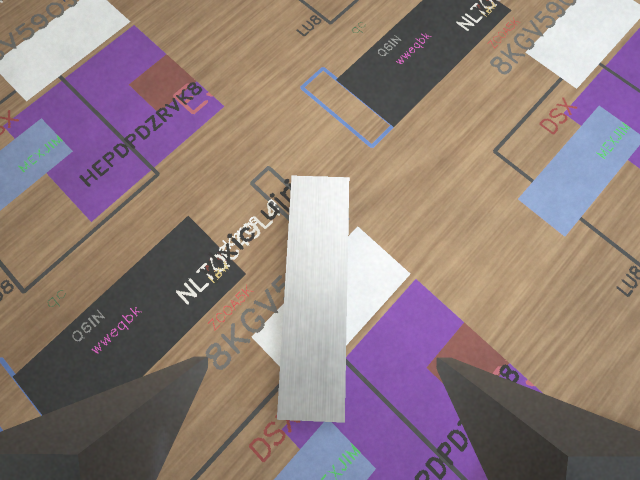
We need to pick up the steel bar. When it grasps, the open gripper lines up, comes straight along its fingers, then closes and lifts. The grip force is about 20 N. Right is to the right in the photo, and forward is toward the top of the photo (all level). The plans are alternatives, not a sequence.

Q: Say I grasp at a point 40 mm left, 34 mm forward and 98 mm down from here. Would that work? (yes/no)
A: no

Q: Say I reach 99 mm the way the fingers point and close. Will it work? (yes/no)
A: yes

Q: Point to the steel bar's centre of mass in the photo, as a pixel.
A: [316, 289]

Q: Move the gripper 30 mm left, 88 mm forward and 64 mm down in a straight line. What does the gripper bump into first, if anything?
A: Nothing

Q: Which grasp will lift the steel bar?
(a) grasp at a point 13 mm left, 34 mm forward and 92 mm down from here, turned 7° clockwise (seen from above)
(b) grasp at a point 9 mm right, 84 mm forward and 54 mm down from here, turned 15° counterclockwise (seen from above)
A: (a)
